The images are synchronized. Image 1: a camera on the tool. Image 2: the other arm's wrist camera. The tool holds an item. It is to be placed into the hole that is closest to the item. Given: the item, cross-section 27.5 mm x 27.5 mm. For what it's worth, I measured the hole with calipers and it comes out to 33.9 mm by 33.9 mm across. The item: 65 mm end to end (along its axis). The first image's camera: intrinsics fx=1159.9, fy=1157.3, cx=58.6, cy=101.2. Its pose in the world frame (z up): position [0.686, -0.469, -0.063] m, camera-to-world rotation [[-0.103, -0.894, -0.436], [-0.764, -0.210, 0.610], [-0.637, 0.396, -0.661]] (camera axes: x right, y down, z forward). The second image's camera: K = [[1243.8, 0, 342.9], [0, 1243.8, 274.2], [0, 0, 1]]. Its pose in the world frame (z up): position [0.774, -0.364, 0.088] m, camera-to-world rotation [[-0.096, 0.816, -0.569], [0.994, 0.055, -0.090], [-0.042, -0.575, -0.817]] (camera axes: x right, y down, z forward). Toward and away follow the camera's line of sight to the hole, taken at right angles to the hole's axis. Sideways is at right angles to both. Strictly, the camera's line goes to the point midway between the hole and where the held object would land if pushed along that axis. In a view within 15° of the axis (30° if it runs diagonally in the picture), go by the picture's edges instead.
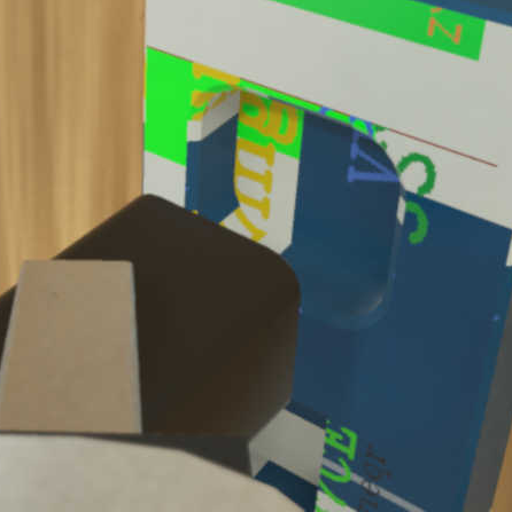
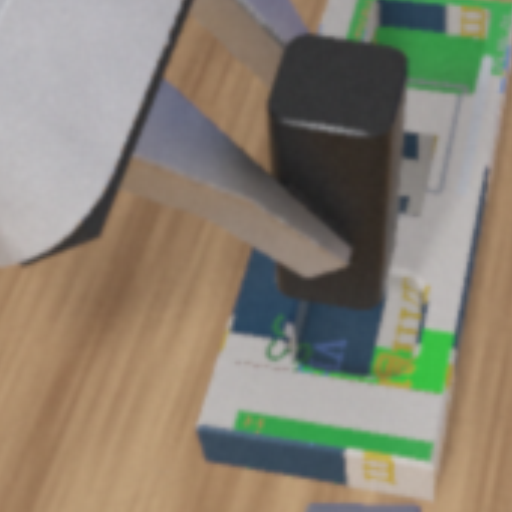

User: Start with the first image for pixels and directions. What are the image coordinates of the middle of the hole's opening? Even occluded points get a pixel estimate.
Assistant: (285, 208)
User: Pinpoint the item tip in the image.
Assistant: (211, 299)
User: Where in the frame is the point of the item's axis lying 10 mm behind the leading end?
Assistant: (166, 338)
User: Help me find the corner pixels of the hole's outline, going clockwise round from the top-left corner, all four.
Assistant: (198, 79), (402, 151), (374, 338), (189, 254)
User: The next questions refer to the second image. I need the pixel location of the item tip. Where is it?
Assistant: (336, 262)
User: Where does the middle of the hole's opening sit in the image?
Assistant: (357, 317)
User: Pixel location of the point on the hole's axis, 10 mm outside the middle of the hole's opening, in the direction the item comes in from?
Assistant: (355, 297)
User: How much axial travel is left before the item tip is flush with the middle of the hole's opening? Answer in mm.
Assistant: 27.1 mm
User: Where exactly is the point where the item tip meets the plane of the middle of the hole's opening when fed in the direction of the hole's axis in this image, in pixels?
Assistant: (341, 320)
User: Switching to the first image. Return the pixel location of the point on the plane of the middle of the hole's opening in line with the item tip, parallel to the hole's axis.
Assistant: (310, 209)
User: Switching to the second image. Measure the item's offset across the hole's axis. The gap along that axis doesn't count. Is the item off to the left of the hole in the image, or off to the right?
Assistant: It's off to the left.
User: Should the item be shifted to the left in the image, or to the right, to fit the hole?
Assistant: It should be shifted to the right.
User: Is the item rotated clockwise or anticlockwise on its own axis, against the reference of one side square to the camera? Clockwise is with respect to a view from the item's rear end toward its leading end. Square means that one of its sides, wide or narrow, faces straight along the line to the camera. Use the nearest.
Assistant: Clockwise
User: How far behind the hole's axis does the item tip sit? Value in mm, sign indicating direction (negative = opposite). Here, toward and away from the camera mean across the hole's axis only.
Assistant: -0.5
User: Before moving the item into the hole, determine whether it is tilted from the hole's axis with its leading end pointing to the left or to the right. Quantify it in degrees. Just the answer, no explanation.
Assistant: Left, 3.0°
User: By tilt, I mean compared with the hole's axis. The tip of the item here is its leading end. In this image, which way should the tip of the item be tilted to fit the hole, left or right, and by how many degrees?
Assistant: Right, 3.0 degrees
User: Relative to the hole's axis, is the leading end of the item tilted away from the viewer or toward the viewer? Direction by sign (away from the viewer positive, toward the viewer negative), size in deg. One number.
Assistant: -0.7
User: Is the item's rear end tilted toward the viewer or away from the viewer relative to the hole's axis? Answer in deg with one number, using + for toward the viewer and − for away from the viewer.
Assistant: -0.7
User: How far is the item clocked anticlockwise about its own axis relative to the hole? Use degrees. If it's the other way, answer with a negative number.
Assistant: 0.0
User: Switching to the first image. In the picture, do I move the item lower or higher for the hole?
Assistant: Move it higher in the picture.
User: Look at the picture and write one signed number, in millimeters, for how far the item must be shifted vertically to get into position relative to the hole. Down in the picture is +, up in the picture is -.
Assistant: -2.5 mm
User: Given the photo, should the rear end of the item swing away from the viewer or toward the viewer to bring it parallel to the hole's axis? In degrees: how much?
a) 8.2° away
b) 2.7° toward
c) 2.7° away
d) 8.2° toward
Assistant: b
